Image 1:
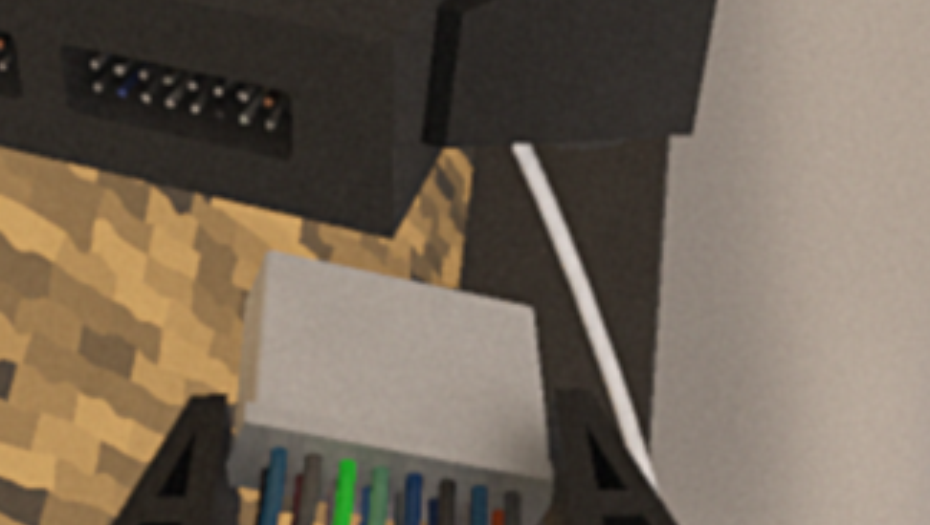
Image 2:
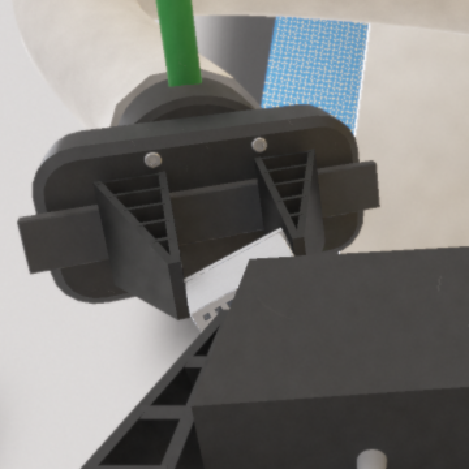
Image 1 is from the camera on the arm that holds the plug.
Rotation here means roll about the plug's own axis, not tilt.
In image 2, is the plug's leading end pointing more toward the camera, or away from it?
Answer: Toward
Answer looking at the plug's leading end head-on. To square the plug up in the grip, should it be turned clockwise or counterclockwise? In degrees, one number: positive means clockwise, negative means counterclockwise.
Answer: +19
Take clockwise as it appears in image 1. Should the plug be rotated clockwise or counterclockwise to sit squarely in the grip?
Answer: Counterclockwise
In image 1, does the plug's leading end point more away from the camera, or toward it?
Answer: Away
